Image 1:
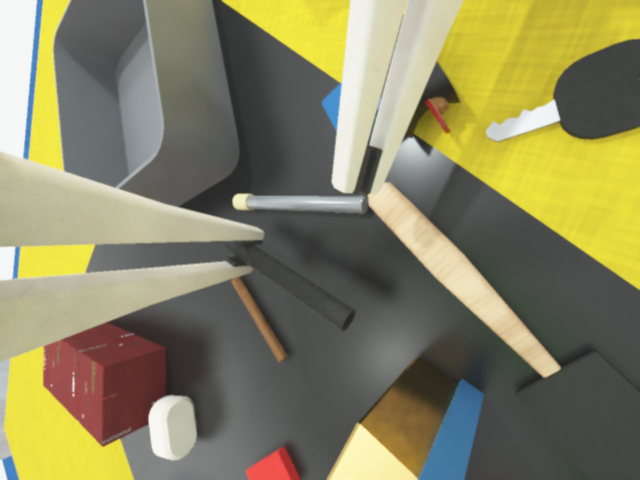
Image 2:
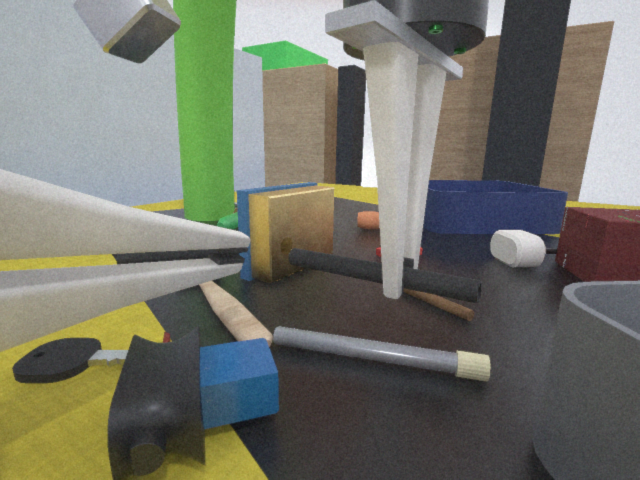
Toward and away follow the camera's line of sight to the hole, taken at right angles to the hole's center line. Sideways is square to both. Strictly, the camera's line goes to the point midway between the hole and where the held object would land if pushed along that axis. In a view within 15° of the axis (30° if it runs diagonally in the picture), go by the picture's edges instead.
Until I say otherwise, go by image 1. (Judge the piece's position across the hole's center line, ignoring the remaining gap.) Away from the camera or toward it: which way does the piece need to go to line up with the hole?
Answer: away
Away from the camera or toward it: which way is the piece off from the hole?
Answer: toward
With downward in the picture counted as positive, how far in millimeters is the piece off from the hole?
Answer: -17.7 mm
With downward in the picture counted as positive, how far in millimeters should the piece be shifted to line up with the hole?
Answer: +17.7 mm
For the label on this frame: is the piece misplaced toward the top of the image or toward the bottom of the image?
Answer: Top
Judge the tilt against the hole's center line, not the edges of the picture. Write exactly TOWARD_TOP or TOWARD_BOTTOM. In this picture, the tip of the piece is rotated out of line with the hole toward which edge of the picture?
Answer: TOWARD_TOP
